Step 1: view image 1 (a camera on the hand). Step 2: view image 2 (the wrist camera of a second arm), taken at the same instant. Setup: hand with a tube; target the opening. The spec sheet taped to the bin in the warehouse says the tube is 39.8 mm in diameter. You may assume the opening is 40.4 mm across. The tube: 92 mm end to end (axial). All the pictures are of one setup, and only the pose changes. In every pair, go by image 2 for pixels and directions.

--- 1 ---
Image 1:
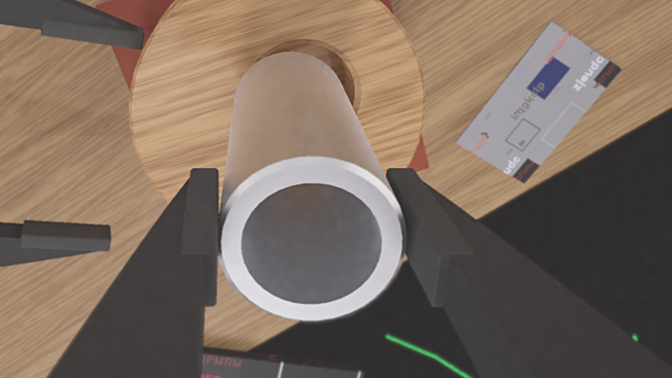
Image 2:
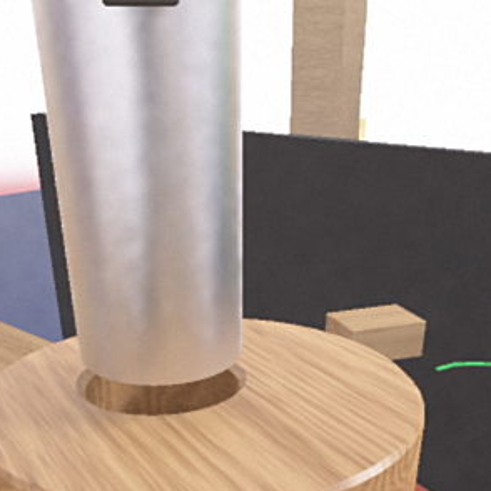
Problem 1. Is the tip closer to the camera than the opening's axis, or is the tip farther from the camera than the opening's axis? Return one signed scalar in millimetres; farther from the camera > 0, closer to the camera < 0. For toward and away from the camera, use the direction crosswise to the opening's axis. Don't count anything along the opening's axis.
-5.8

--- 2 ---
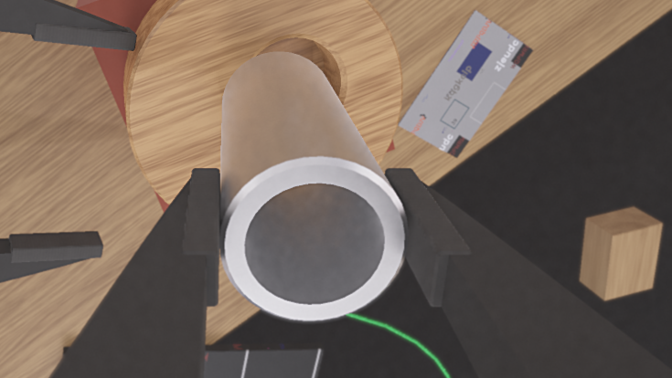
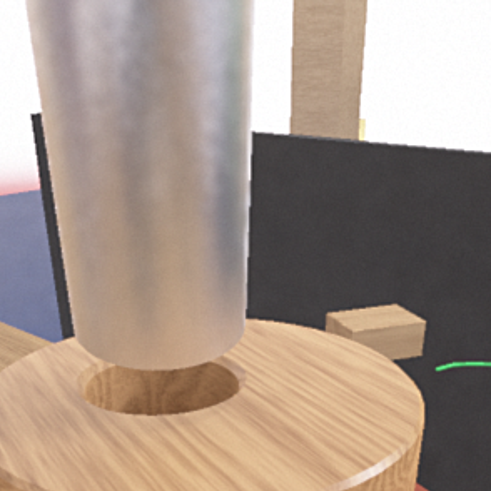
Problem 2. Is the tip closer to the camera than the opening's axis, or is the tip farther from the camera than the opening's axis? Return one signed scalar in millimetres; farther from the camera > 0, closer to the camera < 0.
-12.0

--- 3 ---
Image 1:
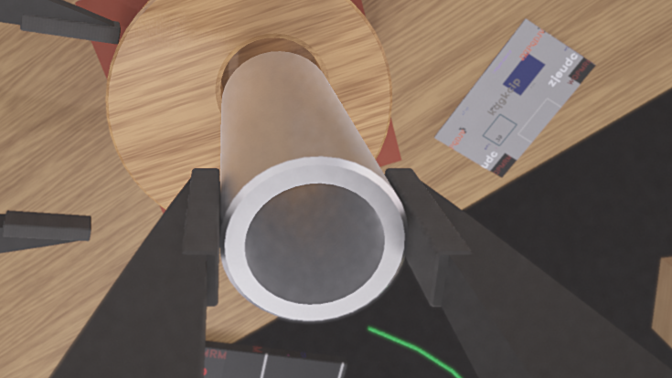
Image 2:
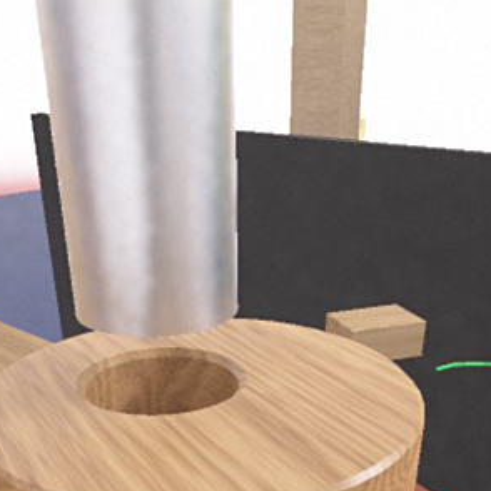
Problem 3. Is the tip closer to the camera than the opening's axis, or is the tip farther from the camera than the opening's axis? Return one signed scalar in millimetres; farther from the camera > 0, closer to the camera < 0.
0.2

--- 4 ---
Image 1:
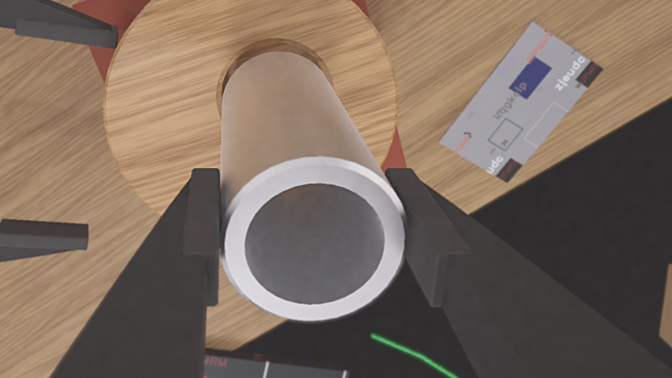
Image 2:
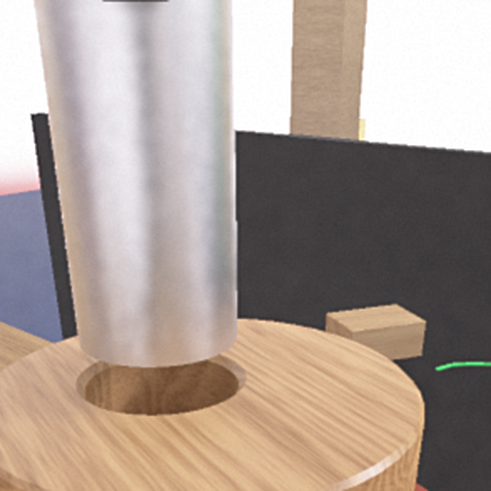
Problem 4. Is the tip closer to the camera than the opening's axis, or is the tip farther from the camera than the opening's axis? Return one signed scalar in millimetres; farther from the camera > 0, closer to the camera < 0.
0.0

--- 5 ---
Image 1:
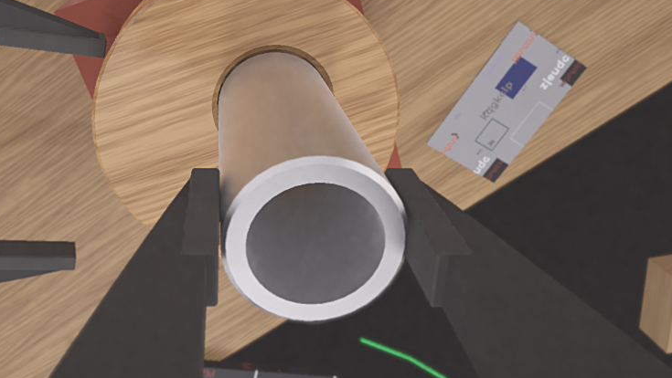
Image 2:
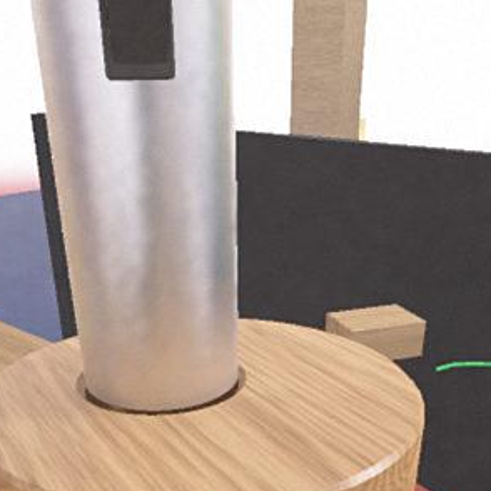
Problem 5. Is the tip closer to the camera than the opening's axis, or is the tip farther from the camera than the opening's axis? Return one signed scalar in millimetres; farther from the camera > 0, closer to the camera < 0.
0.0

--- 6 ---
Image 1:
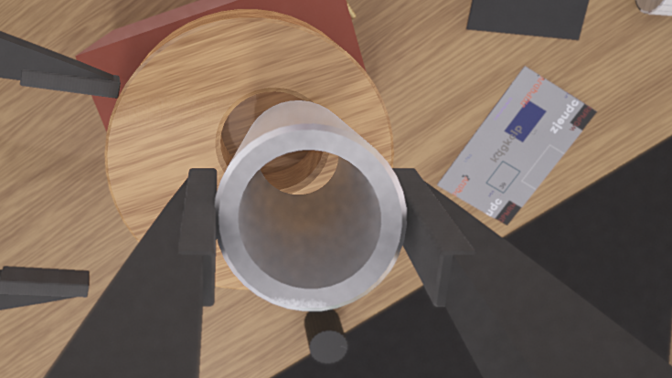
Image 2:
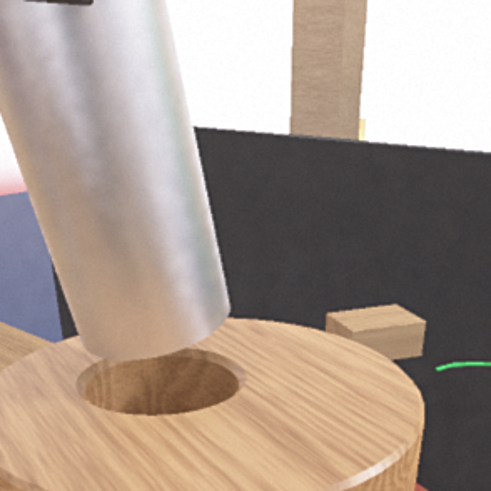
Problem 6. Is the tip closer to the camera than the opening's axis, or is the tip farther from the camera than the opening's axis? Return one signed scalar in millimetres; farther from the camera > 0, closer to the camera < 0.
8.0
